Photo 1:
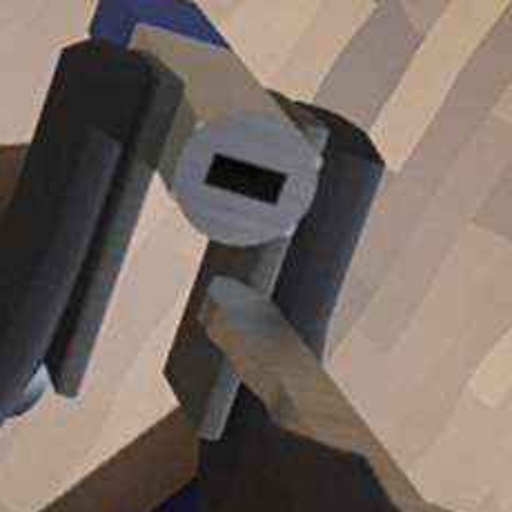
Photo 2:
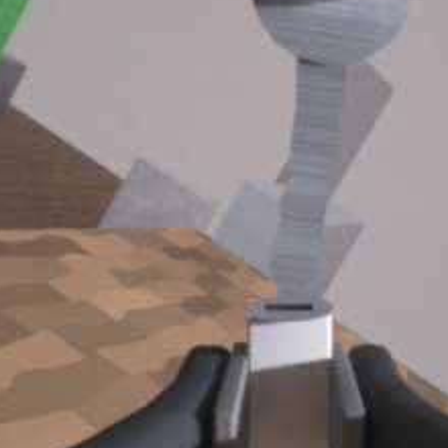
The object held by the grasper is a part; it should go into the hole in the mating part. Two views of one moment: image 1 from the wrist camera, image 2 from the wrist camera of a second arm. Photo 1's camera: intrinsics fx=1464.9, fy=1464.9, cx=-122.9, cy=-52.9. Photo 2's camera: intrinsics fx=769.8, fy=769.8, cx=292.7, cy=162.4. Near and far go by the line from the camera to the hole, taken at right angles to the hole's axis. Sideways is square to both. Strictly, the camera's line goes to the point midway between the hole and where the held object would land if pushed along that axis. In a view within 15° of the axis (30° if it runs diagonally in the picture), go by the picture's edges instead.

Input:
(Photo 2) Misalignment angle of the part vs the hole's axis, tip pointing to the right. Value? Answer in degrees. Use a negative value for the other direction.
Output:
-8
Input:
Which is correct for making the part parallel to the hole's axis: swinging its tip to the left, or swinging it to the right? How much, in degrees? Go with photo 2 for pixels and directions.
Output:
8° right
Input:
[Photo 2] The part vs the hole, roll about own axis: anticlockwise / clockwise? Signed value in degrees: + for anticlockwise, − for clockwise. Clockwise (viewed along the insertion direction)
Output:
+1
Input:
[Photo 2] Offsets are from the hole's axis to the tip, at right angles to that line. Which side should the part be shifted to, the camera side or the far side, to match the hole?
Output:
The far side, 8.7 mm.
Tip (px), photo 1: (220, 291)
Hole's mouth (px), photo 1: (245, 178)
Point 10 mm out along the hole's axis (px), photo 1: (276, 226)
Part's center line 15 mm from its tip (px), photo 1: (291, 391)
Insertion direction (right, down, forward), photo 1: [0.00, -0.23, 0.97]
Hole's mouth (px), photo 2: (288, 307)
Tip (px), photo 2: (287, 293)
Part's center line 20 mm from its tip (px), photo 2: (309, 139)
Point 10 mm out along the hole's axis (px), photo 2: (288, 237)
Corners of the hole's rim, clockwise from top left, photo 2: (265, 304), (312, 304), (313, 311), (264, 311)
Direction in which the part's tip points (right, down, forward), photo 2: [-0.14, 0.98, 0.13]
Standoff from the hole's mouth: 4.7 mm
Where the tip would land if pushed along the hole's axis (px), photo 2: (287, 328)
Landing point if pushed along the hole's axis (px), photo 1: (207, 267)
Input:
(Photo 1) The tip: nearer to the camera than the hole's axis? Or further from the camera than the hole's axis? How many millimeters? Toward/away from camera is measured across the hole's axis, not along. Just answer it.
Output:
5.7 mm further
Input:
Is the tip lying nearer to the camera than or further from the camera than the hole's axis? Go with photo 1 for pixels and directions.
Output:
Further
